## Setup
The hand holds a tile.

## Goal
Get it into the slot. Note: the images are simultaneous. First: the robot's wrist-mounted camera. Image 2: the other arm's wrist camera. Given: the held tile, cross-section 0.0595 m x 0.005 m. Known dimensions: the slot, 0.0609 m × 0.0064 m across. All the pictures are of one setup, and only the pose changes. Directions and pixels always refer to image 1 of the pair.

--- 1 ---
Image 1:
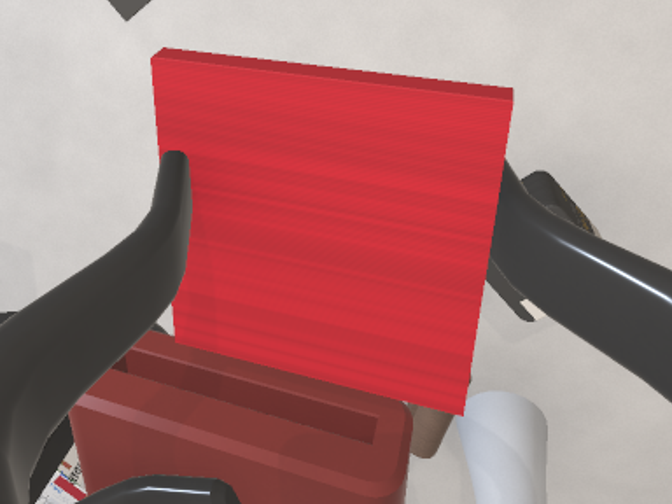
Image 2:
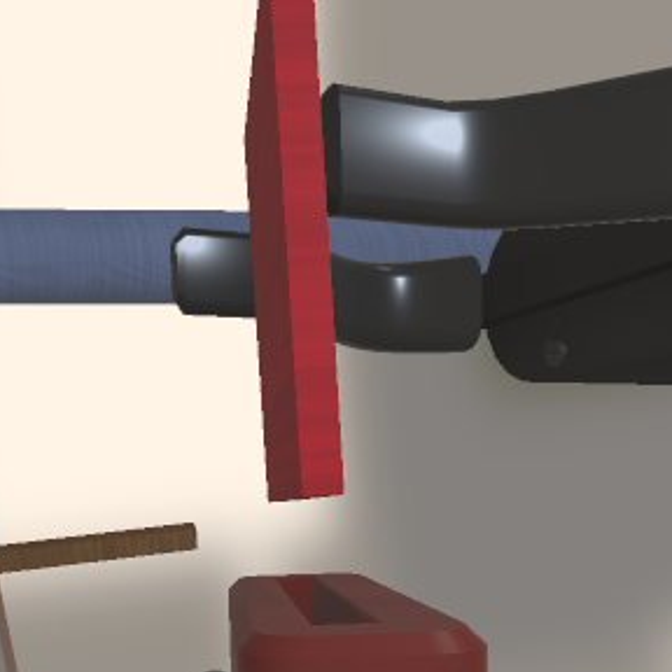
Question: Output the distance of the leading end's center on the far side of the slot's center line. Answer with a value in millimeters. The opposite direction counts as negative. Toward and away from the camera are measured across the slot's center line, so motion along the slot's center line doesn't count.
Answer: -5.5

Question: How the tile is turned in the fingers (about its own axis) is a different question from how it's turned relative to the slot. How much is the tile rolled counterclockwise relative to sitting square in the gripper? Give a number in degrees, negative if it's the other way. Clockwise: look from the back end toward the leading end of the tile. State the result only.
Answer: -20

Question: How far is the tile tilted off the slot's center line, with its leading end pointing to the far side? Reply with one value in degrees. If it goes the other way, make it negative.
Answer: -2

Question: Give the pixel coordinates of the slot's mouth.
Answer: (237,390)

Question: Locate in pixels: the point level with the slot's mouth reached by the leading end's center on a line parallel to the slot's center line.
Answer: (312,410)

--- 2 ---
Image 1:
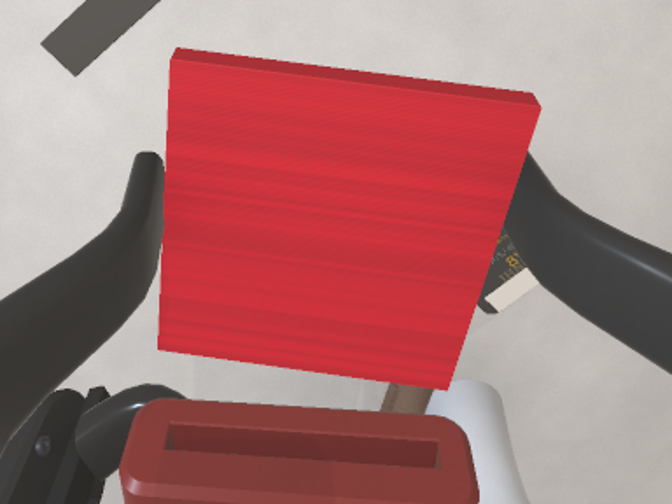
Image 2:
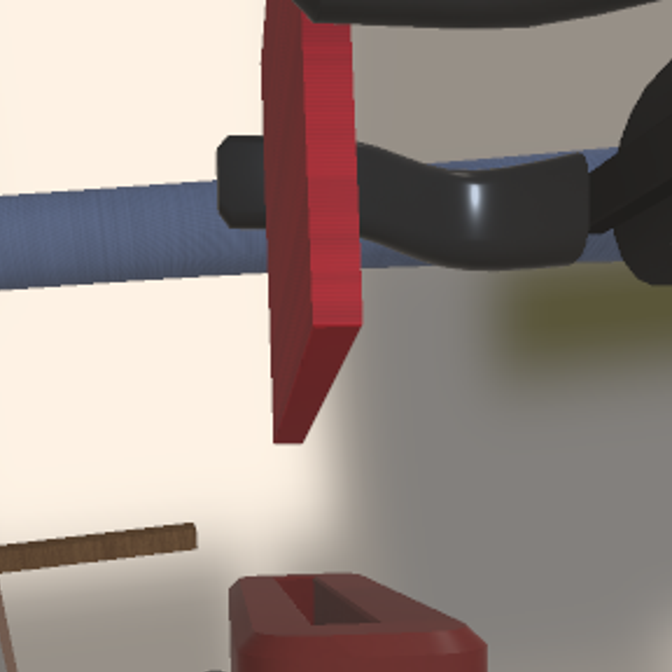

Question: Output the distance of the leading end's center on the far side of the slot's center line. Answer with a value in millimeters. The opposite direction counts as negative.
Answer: 0.2

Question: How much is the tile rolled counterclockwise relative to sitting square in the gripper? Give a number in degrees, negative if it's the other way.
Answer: -6

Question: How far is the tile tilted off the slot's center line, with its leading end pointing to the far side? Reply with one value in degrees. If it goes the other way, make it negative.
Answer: 0

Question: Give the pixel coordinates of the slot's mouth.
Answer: (301,444)

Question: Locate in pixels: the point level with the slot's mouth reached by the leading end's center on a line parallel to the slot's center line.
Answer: (301,443)

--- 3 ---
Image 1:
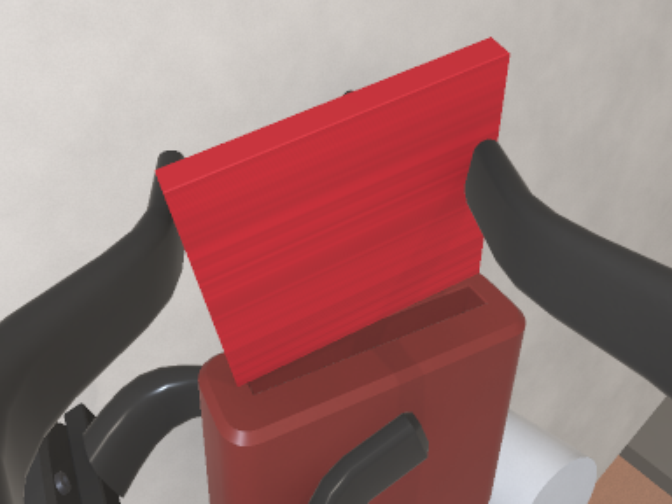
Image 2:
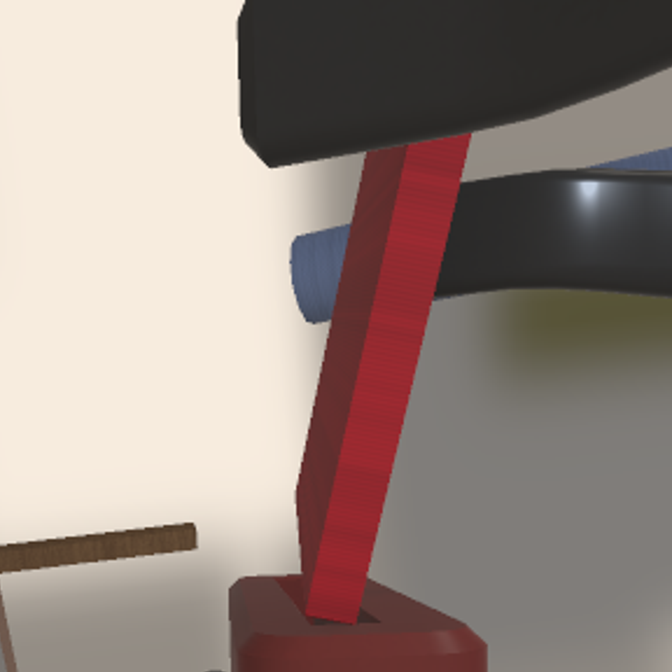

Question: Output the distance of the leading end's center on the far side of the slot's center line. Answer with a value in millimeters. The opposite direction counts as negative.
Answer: -2.5

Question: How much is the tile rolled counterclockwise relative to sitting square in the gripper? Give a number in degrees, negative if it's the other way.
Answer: 20

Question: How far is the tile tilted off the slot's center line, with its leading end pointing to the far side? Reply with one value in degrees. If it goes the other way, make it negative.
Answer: 17

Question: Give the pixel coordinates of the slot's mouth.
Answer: (370,334)

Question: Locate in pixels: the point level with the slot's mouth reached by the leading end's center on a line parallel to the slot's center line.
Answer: (356,341)
